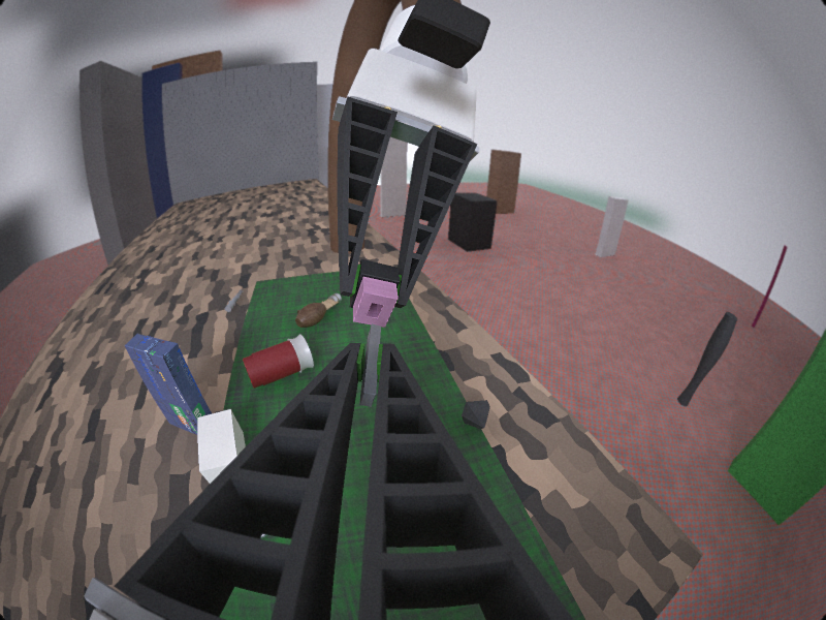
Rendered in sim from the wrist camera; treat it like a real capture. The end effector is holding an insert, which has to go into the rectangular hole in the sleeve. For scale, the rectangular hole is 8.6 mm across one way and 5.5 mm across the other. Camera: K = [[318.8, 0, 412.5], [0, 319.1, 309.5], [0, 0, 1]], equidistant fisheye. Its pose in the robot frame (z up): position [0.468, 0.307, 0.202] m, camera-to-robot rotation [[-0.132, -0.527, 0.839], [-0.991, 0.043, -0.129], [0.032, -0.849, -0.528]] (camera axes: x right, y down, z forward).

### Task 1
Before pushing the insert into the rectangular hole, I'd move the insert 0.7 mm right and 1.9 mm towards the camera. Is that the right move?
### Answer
Not yet. Swing the insert's back end 6° right and 9° away from the camera, pivoting on its tip. Turn it 2° clockwise, as seen from its back end. Then make that move, and push it straight in.
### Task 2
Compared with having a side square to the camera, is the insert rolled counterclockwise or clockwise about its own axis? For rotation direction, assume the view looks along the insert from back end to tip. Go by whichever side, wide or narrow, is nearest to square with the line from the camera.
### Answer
Clockwise
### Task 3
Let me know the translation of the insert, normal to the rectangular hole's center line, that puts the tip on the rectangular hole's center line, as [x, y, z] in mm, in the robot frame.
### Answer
[-0.4, -0.7, 1.8]
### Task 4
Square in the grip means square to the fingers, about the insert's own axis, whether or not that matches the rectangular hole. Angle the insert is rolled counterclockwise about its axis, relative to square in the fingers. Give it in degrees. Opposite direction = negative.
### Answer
-15
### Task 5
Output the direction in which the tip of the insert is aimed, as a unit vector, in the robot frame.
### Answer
[0.99, -0.10, 0.03]
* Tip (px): [374, 331]
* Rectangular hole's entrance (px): [374, 310]
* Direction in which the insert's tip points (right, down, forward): [-0.03, -0.55, 0.83]
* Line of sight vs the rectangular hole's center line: 43°
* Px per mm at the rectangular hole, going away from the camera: 1.5
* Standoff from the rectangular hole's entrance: 11.2 mm
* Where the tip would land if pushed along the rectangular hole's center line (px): [373, 313]
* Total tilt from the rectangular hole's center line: 11°
